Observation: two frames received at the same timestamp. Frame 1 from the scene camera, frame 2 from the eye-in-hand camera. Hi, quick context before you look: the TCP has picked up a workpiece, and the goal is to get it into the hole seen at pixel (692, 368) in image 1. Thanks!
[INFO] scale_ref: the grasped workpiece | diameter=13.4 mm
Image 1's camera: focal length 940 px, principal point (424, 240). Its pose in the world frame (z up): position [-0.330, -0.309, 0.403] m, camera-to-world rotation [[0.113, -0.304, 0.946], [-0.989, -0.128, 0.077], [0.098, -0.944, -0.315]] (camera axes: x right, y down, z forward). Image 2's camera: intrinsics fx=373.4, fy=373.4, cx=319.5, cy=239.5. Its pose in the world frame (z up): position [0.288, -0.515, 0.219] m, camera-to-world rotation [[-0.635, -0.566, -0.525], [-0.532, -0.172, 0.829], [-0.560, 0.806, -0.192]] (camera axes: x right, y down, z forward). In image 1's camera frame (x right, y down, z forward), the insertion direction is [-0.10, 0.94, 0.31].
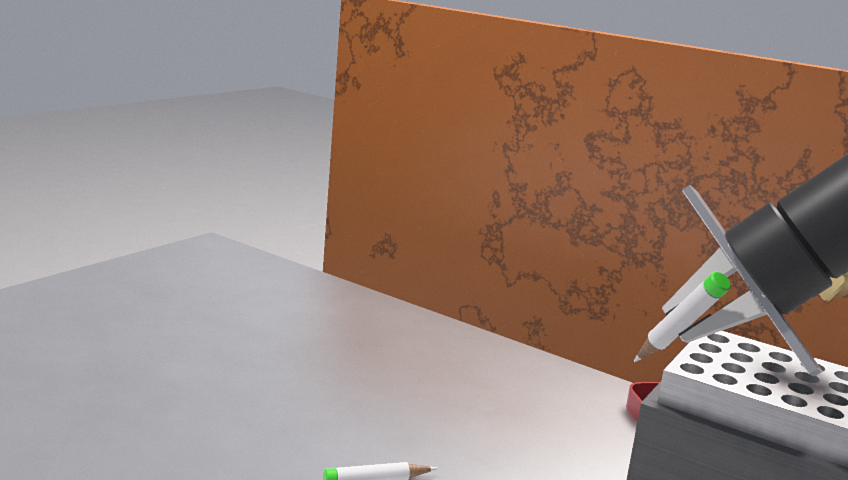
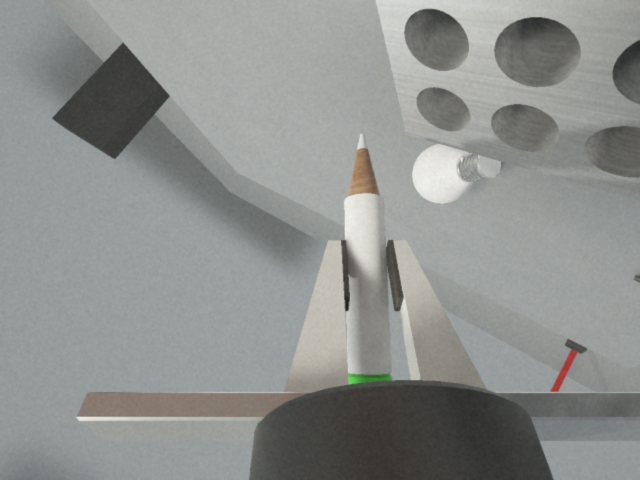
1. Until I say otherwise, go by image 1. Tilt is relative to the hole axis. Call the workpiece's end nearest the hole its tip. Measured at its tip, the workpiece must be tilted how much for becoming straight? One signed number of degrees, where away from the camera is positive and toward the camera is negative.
-21.8°
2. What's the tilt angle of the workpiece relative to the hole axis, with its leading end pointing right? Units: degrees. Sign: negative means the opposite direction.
-26.9
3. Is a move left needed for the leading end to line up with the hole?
no
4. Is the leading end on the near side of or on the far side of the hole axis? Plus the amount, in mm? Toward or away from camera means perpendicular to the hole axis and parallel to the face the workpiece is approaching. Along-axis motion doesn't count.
near side, 11.8 mm
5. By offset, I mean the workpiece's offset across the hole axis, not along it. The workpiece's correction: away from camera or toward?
Away from the camera.
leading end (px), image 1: (634, 361)
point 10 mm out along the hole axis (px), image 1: (695, 354)
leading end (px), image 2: (362, 134)
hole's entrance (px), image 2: (442, 110)
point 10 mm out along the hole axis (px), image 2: (423, 138)
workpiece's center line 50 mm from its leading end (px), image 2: (366, 272)
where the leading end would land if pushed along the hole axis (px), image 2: (364, 131)
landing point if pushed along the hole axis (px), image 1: (634, 363)
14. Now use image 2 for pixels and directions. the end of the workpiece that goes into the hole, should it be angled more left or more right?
right
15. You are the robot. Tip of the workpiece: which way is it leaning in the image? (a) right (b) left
b
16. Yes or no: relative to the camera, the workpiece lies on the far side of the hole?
Yes
